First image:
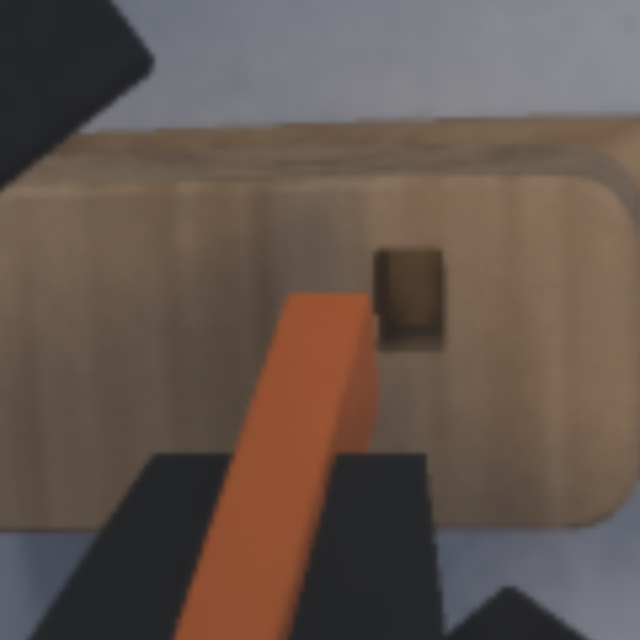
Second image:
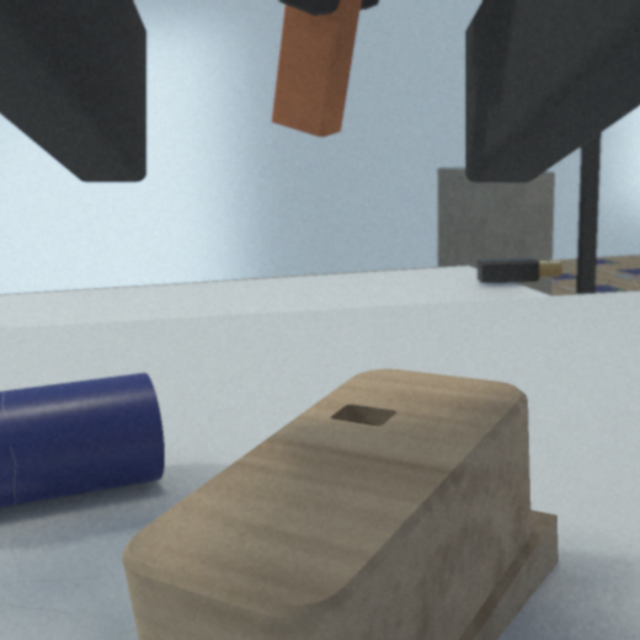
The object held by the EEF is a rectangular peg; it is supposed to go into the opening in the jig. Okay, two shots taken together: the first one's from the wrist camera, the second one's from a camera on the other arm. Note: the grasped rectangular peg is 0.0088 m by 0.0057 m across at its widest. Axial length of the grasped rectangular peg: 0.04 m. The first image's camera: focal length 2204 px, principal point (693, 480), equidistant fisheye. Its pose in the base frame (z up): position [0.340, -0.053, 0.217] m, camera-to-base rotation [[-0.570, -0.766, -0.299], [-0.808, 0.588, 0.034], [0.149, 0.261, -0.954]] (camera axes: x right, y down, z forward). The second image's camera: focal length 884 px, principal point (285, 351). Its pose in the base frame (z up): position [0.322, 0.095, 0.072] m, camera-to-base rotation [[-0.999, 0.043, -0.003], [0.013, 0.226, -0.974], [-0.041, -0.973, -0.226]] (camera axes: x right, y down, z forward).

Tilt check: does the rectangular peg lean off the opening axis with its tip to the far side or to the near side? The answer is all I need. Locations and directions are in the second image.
far side

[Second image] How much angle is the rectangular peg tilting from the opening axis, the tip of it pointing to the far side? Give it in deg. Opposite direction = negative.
+10.2

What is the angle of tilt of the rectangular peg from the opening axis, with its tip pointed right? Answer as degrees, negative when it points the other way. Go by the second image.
-13.9

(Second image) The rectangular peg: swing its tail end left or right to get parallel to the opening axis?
left

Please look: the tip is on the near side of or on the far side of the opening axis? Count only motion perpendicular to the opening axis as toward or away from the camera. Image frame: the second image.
far side

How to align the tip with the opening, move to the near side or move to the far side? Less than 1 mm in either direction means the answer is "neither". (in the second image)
near side

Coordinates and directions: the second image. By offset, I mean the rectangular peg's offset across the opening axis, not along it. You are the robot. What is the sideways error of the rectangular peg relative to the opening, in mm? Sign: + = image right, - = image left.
-4.2 mm

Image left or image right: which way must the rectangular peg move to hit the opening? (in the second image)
Image right

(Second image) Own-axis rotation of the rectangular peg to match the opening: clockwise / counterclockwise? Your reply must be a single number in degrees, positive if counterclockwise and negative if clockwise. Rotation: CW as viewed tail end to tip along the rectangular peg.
0.0

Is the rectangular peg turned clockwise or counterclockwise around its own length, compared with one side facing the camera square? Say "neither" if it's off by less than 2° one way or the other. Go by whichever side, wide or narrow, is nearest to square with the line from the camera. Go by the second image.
clockwise

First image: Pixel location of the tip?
(333, 352)

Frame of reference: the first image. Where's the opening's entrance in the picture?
(409, 300)

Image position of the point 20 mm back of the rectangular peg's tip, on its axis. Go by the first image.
(285, 519)

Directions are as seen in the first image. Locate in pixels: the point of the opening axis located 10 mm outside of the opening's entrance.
(396, 323)

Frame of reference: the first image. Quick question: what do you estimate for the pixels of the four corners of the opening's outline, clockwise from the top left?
(372, 248), (443, 247), (446, 352), (376, 353)

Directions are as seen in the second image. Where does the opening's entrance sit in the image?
(363, 414)

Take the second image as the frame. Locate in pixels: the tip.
(306, 126)

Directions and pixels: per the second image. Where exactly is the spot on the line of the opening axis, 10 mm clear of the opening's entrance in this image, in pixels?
(357, 354)

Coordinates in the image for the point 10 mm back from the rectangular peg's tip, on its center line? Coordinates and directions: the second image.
(316, 53)

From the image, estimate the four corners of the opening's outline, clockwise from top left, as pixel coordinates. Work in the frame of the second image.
(328, 418), (347, 403), (399, 411), (380, 426)

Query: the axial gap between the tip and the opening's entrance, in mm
43.9

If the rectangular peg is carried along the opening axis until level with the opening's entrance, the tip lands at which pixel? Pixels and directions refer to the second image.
(336, 411)

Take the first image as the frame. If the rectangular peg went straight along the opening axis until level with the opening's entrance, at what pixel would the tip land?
(405, 244)
